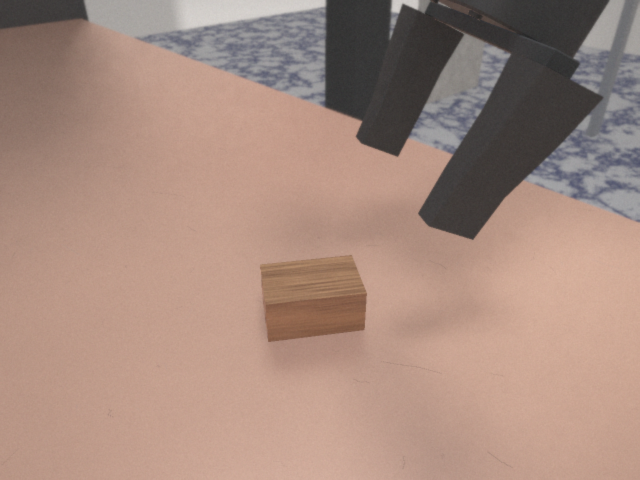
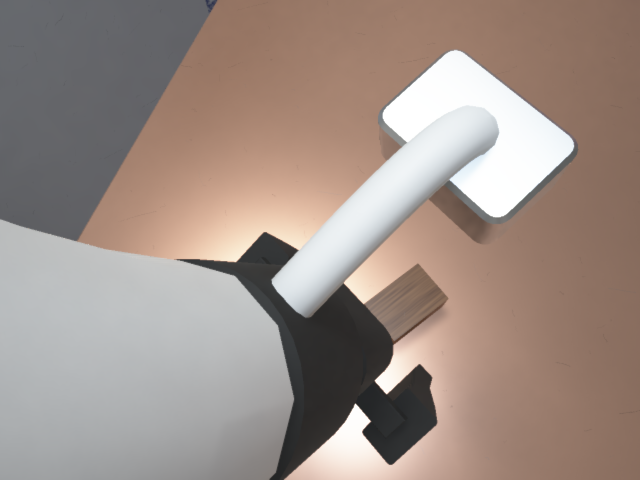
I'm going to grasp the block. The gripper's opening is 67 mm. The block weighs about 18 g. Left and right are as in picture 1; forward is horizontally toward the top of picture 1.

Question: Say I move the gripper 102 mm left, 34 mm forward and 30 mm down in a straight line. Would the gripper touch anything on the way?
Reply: No
